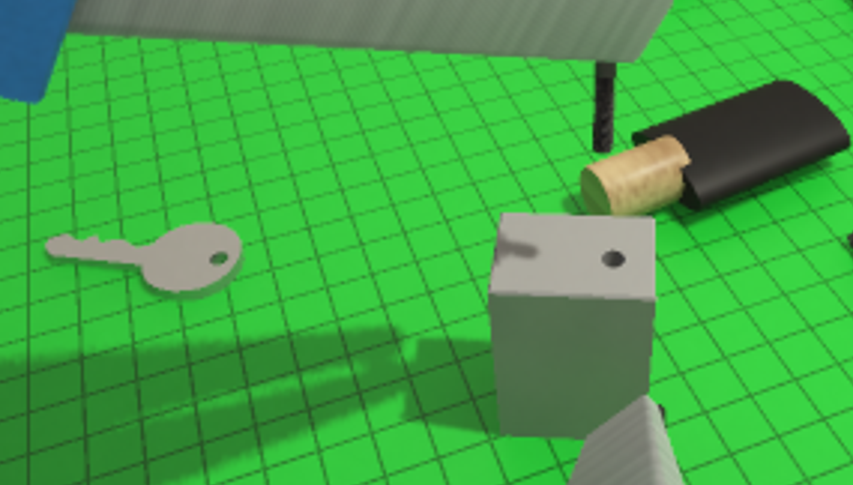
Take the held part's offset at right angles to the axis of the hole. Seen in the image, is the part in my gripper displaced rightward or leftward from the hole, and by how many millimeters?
Leftward, 2 mm
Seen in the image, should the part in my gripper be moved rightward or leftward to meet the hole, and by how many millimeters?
Rightward, 2 mm
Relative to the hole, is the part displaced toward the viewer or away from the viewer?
Toward the viewer
